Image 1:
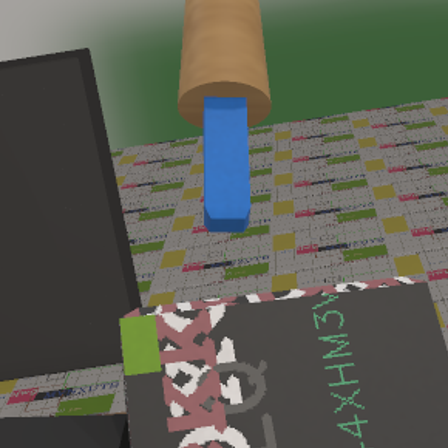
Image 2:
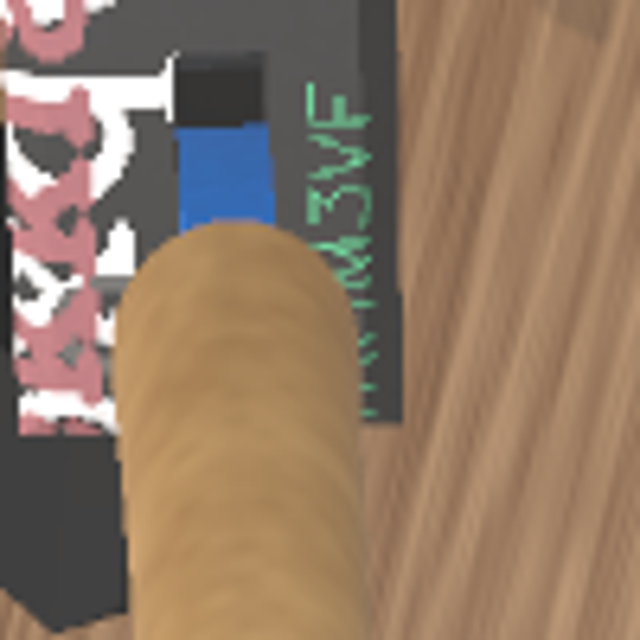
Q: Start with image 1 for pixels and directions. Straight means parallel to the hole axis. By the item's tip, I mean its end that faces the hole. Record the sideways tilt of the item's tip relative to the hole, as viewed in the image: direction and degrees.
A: Left, 7.2°

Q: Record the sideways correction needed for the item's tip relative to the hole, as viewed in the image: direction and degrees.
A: Right, 7.2°

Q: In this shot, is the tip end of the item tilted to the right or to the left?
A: It's tilted to the left.

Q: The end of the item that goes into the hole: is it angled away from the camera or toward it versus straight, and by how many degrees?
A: Toward the camera, 2.0°

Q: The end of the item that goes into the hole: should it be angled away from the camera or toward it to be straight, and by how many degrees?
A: Away from the camera, 2.0°

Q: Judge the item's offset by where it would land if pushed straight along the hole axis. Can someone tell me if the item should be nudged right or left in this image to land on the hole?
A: It should be nudged right.
